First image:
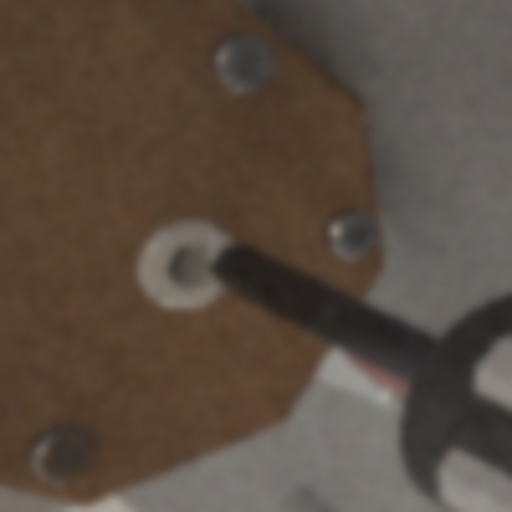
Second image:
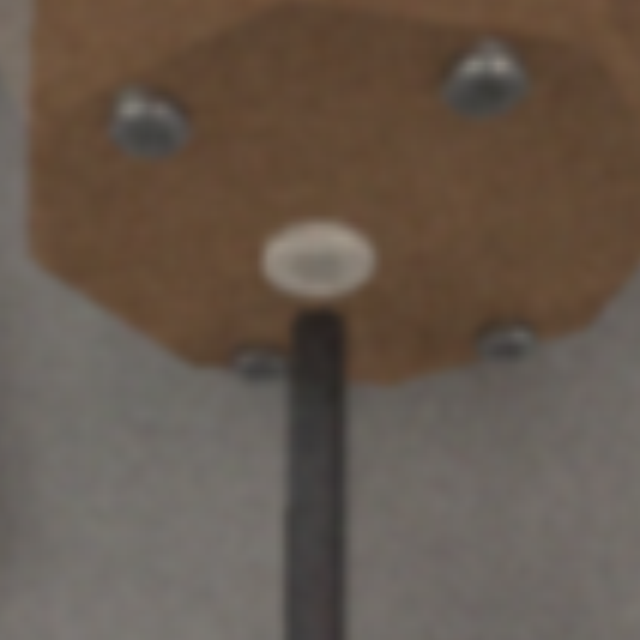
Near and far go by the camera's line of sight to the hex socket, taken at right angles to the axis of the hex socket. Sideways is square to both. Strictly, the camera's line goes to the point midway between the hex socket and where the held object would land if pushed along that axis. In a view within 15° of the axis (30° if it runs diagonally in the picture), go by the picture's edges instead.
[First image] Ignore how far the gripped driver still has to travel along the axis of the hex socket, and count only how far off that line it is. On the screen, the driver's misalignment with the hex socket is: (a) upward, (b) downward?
(a) upward
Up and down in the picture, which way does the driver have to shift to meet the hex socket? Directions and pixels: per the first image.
Down
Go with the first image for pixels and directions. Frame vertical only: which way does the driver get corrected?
Toward the bottom
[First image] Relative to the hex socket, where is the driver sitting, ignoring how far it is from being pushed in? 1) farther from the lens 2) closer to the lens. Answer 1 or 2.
1
